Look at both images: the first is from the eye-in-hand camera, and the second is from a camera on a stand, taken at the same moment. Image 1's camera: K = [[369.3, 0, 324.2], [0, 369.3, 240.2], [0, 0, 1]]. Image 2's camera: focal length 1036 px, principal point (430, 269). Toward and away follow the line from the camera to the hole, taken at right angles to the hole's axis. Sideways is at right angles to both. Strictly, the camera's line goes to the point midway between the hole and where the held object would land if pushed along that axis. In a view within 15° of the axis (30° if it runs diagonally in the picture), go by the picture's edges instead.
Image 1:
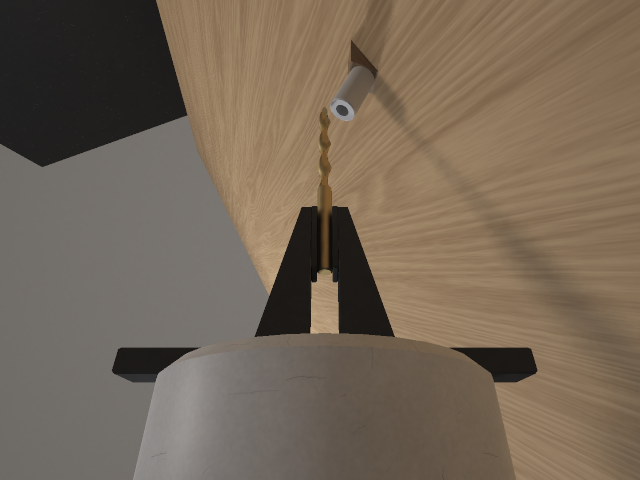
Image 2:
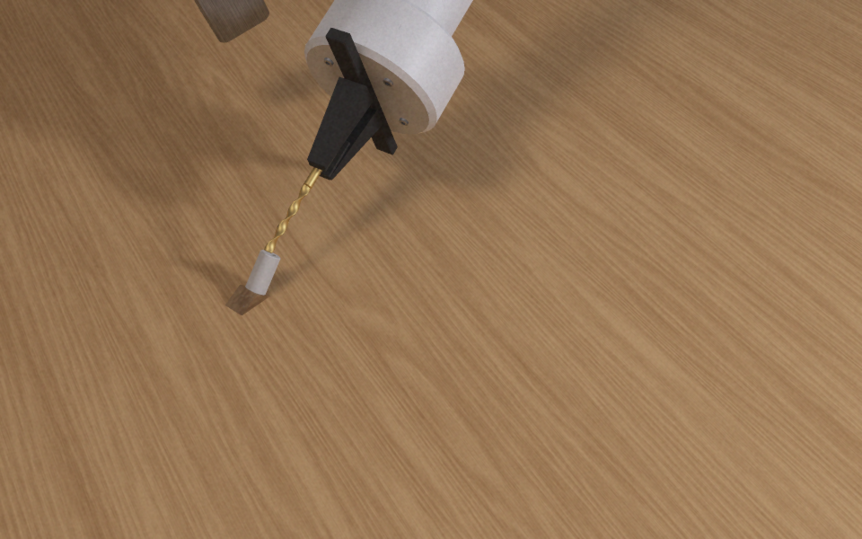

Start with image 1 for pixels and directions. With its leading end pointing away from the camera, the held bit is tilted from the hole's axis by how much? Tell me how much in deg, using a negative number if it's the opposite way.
15.2
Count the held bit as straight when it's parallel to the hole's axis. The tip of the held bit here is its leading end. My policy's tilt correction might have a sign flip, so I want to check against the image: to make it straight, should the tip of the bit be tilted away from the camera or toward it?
The tip should be tilted toward the camera.
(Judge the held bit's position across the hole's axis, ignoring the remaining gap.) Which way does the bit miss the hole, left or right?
left
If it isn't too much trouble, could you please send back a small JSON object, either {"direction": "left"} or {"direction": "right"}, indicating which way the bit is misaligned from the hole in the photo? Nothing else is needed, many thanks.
{"direction": "left"}
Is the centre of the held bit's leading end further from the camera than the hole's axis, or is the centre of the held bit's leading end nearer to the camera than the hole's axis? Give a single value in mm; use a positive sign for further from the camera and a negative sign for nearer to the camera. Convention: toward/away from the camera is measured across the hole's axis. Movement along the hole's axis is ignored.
4
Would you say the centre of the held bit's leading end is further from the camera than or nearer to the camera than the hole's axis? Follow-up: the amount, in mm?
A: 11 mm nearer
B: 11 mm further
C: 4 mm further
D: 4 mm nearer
C
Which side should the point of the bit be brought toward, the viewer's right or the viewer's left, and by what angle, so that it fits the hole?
The viewer's right, 21.0°
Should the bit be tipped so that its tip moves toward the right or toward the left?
Its tip should move toward the right.
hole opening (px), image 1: (342, 110)
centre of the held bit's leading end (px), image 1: (324, 112)
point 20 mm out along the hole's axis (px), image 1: (318, 149)
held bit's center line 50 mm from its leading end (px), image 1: (324, 223)
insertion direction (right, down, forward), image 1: [0.43, -0.81, 0.41]
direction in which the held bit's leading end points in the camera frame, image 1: [0.00, -0.85, 0.53]
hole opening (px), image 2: (270, 254)
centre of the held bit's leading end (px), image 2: (267, 251)
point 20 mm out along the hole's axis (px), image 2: (287, 215)
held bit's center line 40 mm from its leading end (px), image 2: (310, 181)
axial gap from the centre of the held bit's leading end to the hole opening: 2 mm
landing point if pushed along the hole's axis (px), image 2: (266, 254)
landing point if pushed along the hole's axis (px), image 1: (326, 108)
